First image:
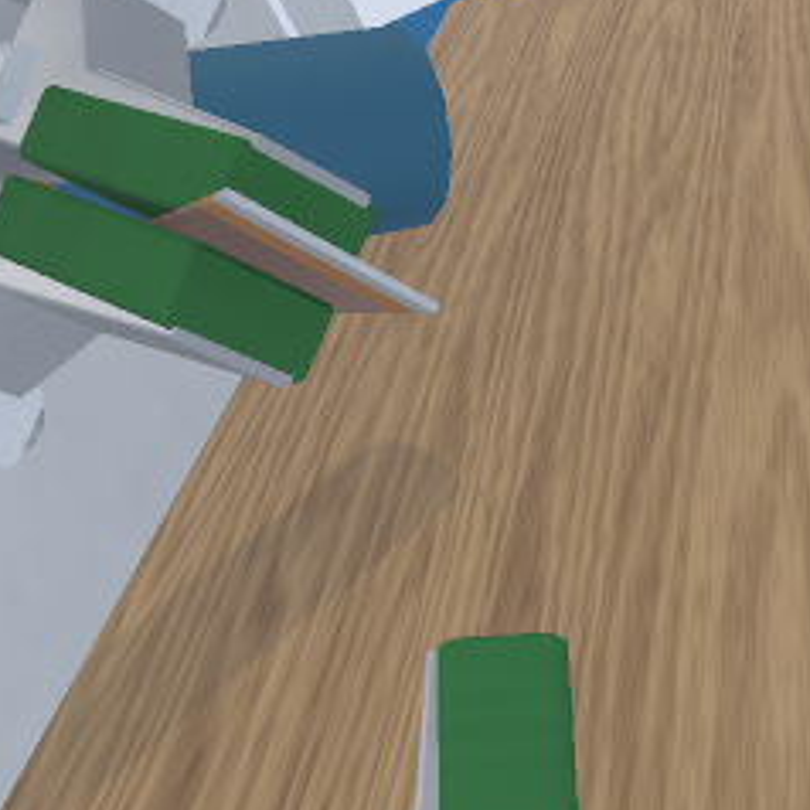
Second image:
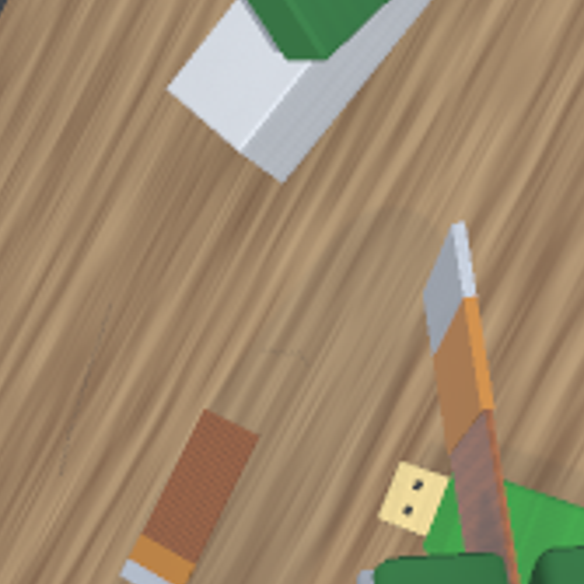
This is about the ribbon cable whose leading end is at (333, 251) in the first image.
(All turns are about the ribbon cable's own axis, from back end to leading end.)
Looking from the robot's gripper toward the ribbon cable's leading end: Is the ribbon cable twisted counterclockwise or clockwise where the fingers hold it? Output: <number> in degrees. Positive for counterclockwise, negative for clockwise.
4
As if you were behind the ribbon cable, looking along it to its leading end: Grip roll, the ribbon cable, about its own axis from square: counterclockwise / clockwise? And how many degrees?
counterclockwise, 4°
